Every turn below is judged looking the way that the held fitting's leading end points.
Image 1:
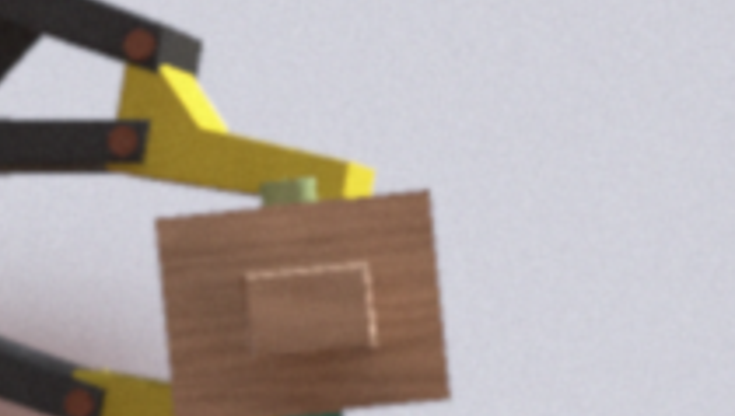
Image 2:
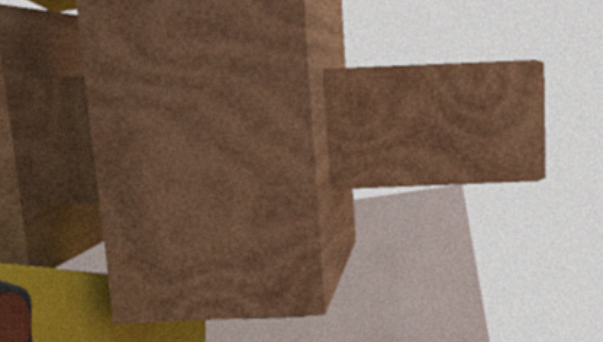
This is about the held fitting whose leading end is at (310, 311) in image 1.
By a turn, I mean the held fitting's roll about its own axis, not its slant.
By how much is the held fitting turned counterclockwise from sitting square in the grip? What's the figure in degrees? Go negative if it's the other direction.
-15
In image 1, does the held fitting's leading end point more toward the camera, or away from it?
Toward
